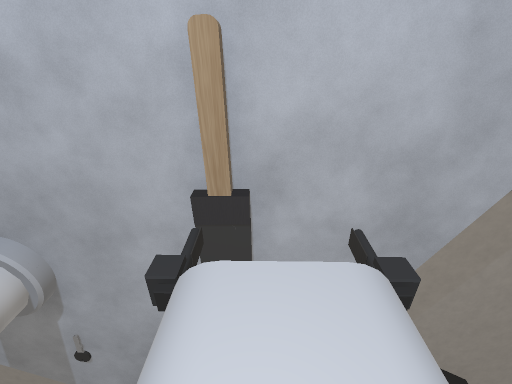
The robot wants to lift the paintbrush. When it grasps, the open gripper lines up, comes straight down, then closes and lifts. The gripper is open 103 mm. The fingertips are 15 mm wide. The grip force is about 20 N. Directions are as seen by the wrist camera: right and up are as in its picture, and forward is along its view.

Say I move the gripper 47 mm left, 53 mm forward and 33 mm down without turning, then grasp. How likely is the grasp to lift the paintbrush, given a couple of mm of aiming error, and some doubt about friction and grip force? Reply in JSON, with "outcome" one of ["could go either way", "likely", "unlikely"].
{"outcome": "likely"}

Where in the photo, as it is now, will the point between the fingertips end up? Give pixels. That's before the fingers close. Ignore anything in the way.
(219, 261)

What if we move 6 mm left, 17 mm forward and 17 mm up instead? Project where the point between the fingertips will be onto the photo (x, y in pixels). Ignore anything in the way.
(266, 209)

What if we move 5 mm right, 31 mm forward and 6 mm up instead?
(279, 222)

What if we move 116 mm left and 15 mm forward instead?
(122, 232)
